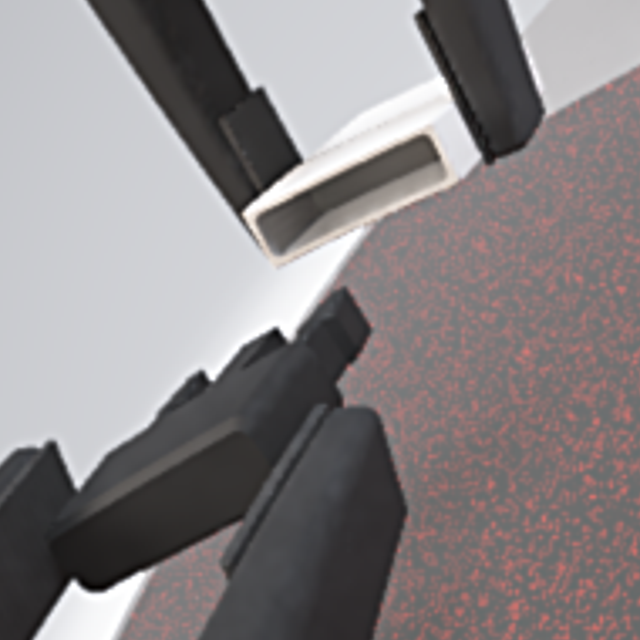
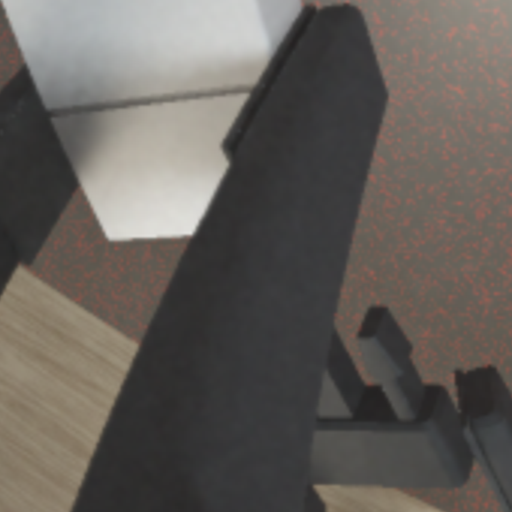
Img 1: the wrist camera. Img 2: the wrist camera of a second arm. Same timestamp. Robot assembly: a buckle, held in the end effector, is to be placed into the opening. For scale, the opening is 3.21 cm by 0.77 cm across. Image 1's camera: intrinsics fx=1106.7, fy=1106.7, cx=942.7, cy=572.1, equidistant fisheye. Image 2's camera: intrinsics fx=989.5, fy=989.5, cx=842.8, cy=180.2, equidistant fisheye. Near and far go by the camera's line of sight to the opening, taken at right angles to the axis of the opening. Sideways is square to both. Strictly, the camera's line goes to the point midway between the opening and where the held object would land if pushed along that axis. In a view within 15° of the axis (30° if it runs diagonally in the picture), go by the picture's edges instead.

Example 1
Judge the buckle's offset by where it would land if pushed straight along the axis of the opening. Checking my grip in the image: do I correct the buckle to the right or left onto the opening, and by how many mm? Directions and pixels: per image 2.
Left, 2.7 mm
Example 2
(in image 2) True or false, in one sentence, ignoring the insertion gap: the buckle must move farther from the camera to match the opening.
False, it must not move farther from the camera.
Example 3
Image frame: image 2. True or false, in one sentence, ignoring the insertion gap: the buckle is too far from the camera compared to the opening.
True, it is too far from the camera.
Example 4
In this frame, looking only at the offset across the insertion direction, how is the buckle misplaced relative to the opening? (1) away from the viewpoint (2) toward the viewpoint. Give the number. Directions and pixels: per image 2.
1
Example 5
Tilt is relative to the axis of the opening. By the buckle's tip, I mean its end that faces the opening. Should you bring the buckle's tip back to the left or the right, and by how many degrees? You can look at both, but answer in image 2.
The right, 2°
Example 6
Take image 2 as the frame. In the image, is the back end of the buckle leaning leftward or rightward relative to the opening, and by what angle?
Rightward, 2°
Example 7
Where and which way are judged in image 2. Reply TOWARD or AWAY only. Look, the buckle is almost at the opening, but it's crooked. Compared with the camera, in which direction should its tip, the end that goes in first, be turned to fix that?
TOWARD
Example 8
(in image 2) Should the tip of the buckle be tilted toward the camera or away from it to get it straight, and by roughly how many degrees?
Toward the camera, 2°
